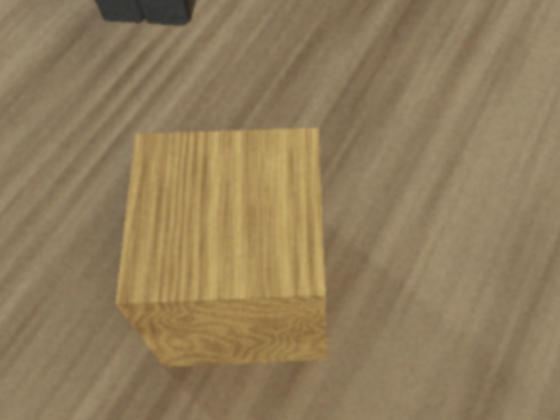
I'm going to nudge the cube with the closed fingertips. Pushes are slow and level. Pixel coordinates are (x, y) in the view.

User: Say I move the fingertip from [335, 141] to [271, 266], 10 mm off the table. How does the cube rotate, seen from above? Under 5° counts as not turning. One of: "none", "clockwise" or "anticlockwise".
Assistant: clockwise
